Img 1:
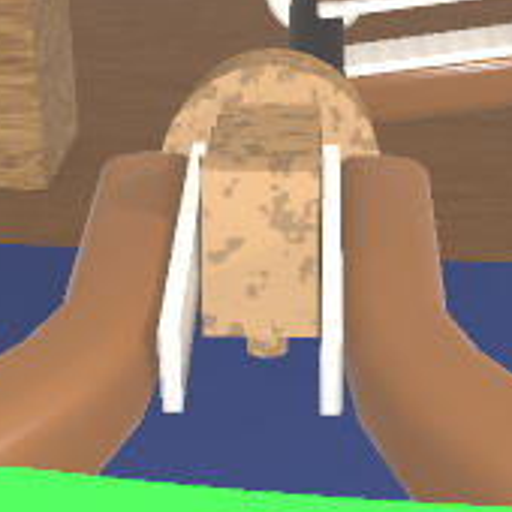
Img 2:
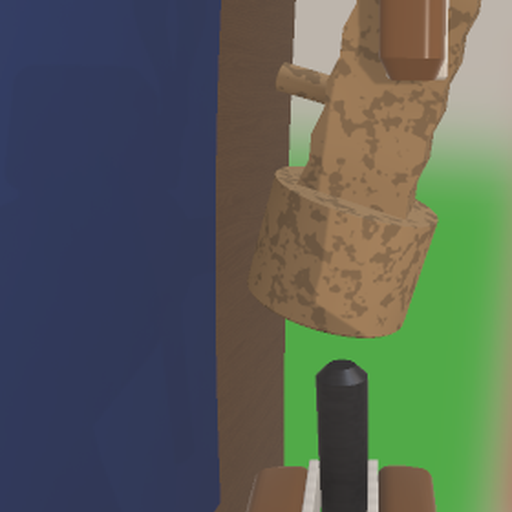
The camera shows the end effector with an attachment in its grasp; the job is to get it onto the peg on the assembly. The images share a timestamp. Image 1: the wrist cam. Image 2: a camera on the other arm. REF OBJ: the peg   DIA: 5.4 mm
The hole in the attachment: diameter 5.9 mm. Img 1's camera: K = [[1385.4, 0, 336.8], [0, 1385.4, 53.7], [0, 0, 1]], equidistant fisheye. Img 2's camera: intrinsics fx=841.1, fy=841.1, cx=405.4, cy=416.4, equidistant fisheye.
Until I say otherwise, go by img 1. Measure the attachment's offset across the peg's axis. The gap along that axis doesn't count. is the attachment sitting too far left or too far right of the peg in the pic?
too far left
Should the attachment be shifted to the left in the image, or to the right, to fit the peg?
It should be shifted to the right.
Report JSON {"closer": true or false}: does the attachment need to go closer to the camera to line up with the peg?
{"closer": true}
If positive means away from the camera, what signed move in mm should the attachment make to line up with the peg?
-2.4 mm
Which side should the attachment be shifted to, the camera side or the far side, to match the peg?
The camera side, 2.4 mm.
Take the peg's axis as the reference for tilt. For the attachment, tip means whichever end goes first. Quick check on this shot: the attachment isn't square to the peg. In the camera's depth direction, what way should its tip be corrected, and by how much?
Toward the camera, 17°
